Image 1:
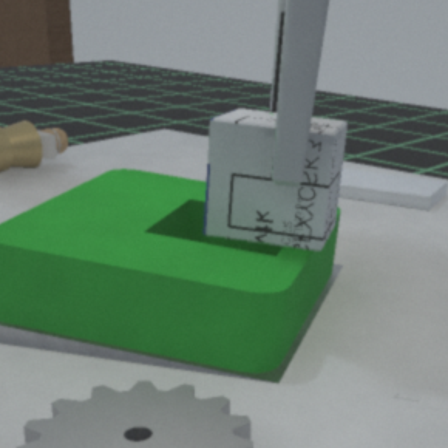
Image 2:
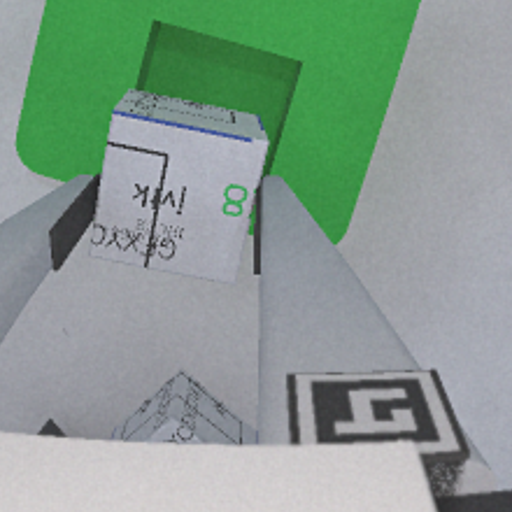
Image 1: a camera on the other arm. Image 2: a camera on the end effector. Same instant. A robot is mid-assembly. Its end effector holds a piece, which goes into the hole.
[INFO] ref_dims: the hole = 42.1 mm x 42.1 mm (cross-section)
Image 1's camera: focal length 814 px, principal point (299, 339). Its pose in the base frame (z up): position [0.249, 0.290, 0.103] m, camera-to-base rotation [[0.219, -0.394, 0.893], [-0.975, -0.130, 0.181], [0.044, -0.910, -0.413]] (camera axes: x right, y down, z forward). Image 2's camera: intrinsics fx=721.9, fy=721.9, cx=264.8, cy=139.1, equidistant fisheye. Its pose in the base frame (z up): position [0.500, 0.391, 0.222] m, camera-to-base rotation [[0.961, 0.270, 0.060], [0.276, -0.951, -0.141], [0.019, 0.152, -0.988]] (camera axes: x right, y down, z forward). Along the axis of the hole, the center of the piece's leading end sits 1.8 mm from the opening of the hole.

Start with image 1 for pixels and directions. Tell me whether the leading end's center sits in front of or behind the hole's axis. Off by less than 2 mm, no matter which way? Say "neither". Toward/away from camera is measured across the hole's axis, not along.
in front

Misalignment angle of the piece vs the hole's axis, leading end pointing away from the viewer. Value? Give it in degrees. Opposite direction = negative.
-4

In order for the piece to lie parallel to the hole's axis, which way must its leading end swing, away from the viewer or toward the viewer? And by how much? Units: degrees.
away, 4°

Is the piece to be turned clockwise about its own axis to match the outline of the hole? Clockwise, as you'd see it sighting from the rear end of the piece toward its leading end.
yes

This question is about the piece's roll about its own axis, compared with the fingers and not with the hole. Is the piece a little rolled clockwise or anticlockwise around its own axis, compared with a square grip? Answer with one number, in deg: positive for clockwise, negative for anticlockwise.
13

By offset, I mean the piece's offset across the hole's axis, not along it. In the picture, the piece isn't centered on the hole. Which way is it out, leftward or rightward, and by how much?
Rightward, 14.0 mm
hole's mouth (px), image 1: (229, 225)
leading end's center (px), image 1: (272, 230)
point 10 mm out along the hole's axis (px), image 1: (231, 195)
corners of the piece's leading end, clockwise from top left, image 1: (205, 235), (232, 213), (333, 226), (319, 251)
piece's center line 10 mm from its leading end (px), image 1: (275, 199)
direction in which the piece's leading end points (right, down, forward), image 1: [-0.10, 0.93, 0.36]
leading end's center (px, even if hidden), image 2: (181, 164)
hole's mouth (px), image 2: (207, 114)
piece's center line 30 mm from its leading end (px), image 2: (176, 196)
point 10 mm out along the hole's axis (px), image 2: (204, 121)
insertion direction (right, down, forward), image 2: [0.00, -0.22, 0.98]
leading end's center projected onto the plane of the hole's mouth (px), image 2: (182, 163)
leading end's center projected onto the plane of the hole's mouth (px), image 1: (272, 236)
